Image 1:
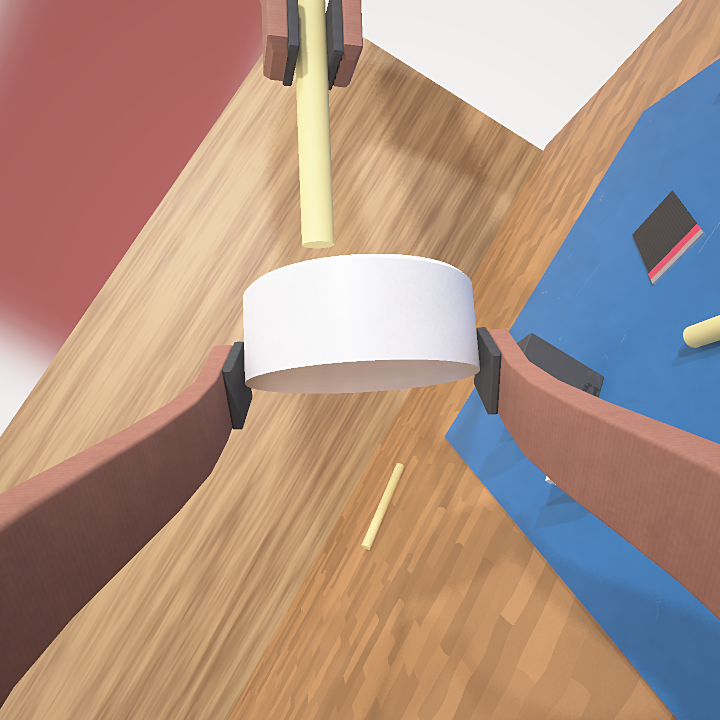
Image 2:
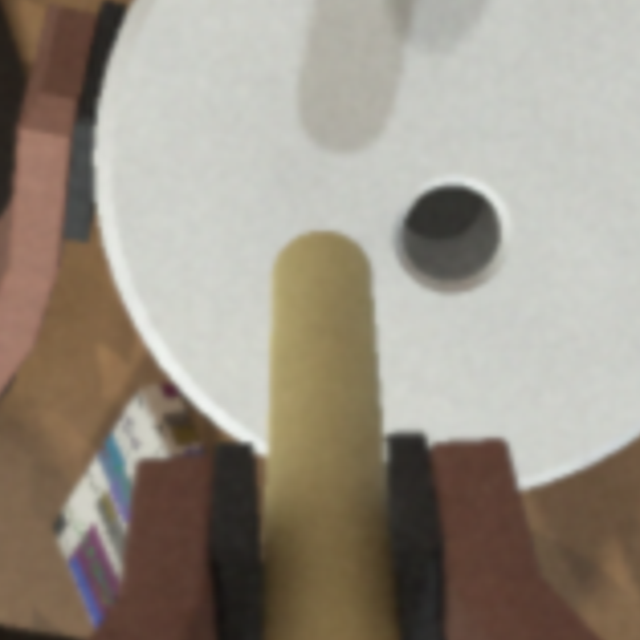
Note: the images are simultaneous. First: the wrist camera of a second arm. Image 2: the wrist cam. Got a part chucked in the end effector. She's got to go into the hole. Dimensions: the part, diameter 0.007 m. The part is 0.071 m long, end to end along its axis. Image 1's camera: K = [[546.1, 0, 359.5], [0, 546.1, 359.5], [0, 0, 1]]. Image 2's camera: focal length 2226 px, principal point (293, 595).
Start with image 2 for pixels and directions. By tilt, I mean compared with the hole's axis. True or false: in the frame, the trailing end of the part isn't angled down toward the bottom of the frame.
False
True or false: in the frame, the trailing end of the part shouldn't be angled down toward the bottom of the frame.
True
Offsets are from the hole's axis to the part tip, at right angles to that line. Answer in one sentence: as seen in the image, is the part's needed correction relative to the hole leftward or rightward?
Its needed correction is rightward.
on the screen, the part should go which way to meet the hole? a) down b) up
b
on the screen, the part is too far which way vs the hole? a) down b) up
a
